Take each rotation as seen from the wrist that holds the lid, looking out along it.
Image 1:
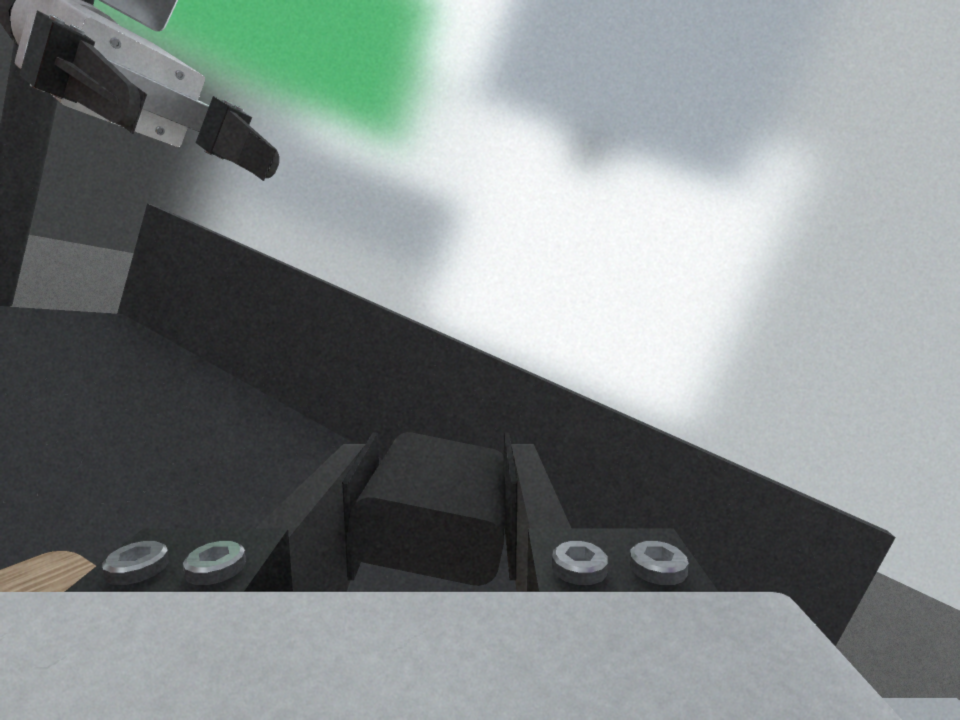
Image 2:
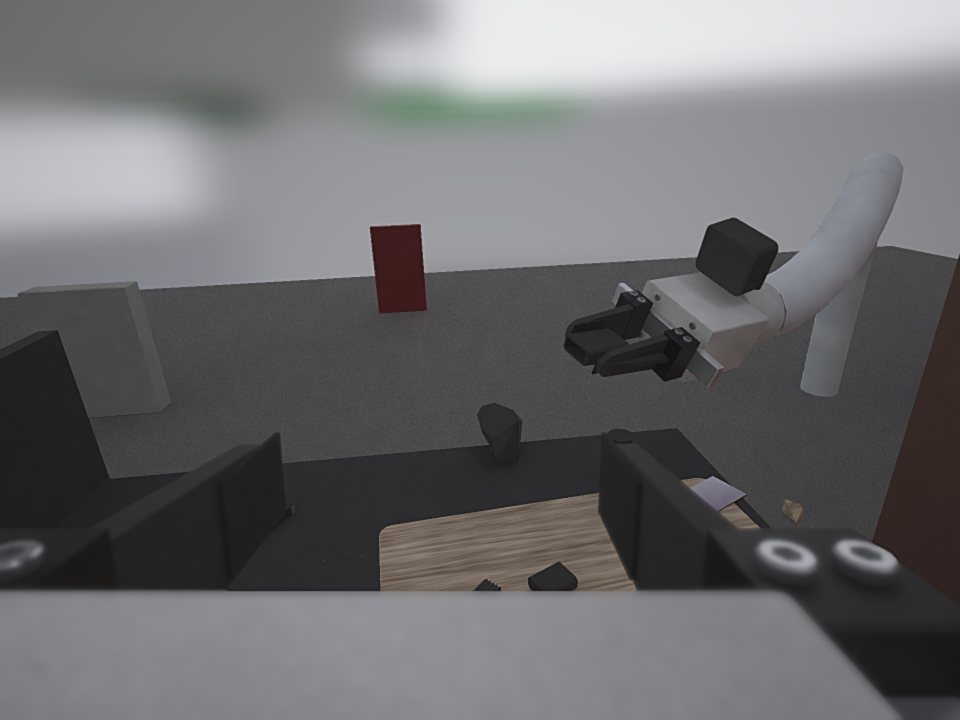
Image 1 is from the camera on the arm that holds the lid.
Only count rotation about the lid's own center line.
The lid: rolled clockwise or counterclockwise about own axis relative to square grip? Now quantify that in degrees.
Clockwise, 11°
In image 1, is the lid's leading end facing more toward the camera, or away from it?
Away
